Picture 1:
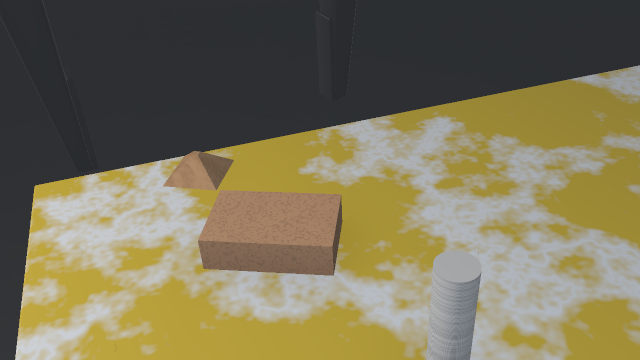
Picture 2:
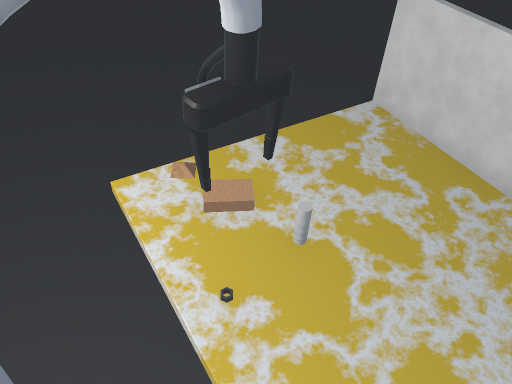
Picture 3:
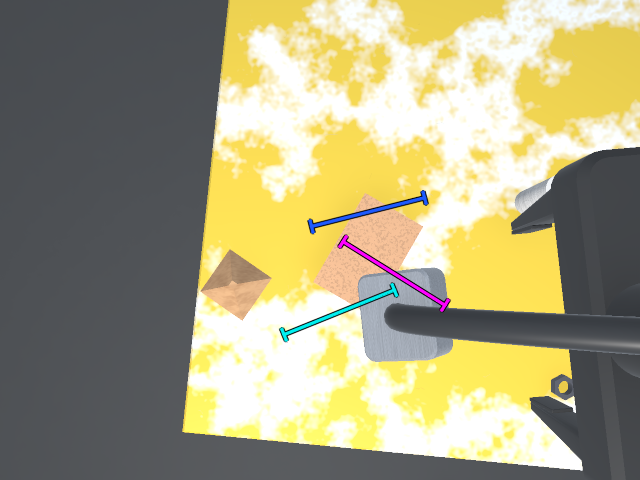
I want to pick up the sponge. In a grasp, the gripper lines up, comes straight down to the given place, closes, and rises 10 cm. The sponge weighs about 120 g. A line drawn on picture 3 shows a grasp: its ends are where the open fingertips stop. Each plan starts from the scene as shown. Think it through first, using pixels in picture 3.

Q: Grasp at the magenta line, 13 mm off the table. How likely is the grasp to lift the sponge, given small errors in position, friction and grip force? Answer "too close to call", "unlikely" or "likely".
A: Open fingertips: [343, 241] and [444, 305]
Way in: a finger hits the sponge at [339, 246].
Answer: unlikely

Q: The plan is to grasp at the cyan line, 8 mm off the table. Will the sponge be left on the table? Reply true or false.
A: Open fingertips: [284, 334] and [394, 290]
Way in: clear.
The fingers overlap it by 18 mm from their tips.
They meet a corner or a slope.
That's too steep for friction to hold.
Answer: true
